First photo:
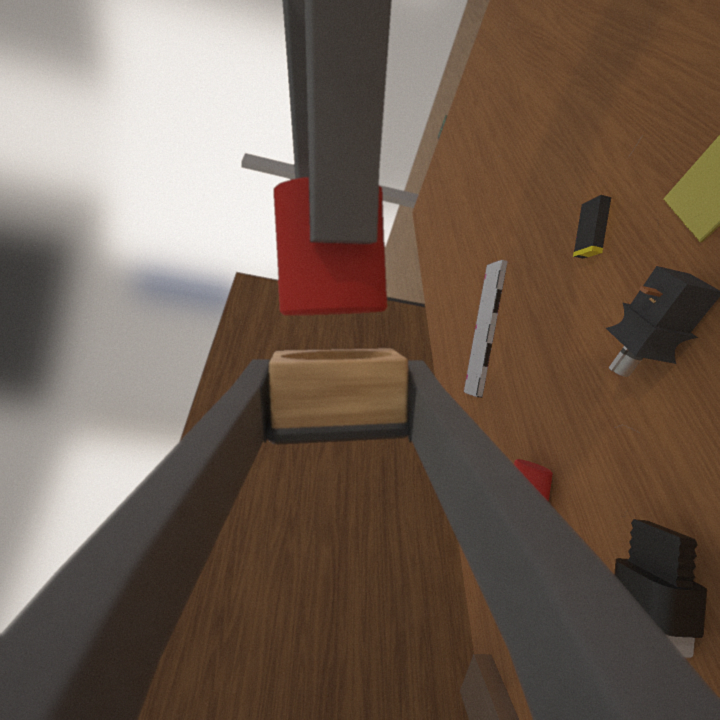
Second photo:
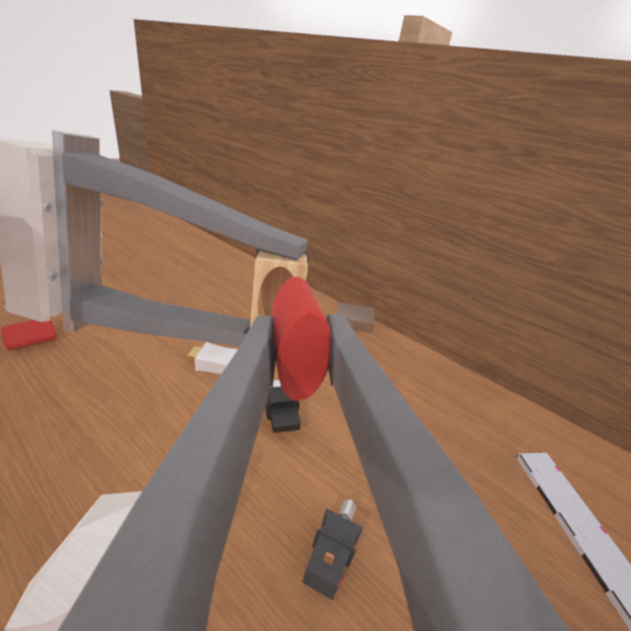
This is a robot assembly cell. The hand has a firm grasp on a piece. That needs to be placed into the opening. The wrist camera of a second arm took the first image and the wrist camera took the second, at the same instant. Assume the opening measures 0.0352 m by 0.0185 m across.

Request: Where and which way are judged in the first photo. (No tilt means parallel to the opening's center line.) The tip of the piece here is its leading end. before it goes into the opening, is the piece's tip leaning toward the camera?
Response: yes
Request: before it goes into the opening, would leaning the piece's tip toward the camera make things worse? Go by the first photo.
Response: yes
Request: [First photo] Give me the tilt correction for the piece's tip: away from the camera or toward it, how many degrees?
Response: Away from the camera, 6°
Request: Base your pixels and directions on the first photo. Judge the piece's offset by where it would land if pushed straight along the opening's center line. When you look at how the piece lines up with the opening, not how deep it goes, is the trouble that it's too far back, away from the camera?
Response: Yes
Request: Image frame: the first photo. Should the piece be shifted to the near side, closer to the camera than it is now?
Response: Yes
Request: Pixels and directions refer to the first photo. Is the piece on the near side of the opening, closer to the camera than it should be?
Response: No
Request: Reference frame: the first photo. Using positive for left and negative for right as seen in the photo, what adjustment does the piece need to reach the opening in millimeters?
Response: -0.7 mm
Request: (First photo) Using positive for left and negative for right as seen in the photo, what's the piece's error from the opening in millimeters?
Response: +0.7 mm
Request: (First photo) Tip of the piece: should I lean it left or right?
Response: Left.
